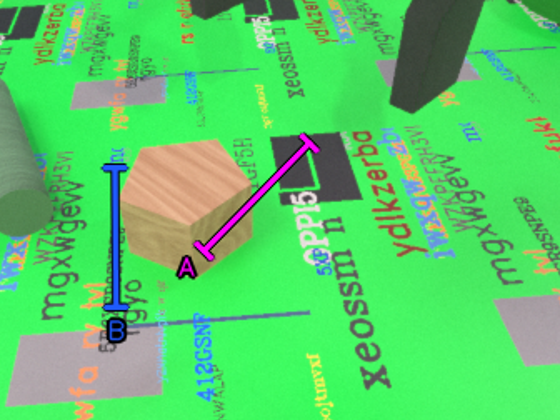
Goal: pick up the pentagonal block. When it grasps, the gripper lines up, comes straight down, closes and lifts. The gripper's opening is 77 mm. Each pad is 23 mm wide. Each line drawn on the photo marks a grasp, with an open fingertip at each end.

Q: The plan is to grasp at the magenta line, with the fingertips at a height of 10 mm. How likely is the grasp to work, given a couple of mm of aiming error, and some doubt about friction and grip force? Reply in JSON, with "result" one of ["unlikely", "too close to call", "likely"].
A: {"result": "unlikely"}
